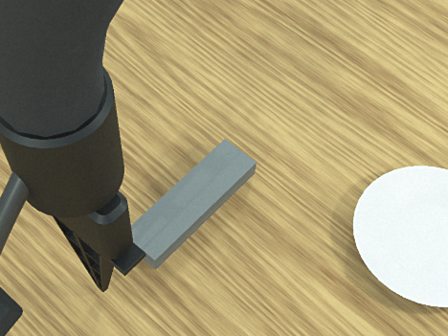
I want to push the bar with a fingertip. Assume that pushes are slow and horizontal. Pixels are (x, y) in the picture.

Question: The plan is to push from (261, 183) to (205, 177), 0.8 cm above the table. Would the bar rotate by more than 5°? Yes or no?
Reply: Yes
